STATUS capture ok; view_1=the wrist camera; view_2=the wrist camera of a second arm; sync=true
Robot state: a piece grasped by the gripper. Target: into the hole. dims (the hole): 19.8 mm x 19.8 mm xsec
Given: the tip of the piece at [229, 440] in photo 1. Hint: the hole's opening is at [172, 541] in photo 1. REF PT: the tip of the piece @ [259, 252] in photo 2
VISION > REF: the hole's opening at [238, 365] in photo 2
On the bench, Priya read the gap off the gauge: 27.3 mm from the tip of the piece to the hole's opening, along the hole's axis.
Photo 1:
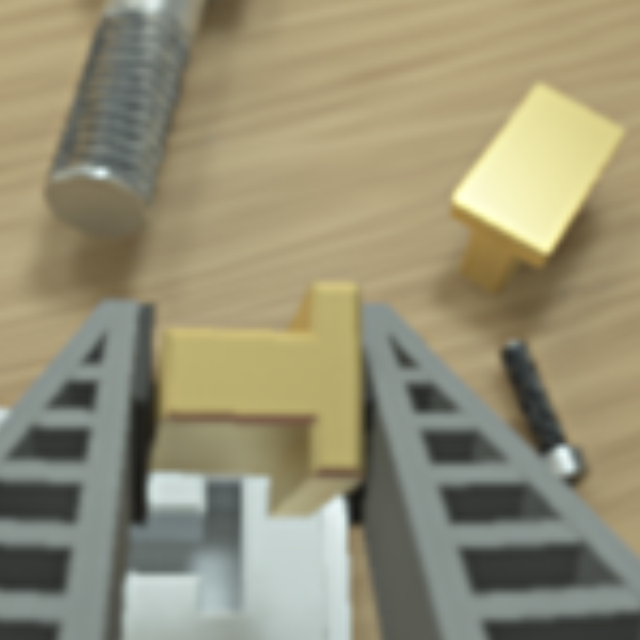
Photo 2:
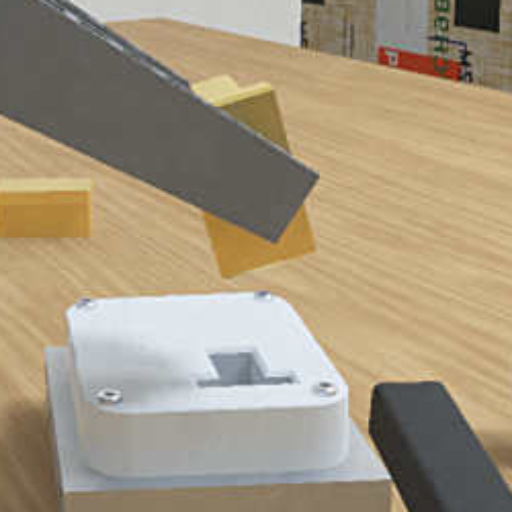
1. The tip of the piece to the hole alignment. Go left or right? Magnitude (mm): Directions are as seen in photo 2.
4.5 mm left
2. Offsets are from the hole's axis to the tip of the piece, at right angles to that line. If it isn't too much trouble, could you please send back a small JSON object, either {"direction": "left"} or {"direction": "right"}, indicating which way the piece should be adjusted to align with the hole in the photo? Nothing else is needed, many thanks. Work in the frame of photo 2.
{"direction": "left"}
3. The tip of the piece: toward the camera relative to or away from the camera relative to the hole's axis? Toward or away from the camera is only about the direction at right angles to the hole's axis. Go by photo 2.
toward
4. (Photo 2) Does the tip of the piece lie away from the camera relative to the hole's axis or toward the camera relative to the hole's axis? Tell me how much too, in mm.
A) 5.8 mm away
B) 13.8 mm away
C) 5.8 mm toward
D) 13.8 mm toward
C
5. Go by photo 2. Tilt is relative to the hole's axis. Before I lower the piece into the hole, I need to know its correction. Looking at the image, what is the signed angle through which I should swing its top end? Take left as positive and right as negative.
-13.9°
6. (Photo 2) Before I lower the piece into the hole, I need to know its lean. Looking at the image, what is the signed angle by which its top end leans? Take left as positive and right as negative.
13.9°
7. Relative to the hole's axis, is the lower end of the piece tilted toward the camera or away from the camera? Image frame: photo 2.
away
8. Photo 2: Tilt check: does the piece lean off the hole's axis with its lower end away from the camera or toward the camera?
away
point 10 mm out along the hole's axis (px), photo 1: [173, 515]
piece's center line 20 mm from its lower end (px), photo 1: [247, 408]
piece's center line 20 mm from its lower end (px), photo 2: [234, 162]
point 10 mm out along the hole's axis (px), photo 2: [237, 321]
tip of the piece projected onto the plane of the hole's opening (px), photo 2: [259, 377]
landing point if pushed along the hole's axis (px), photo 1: [220, 520]
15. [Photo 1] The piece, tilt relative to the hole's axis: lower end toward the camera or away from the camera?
away
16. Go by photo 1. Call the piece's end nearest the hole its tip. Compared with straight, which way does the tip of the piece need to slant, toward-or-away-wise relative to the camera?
Toward the camera
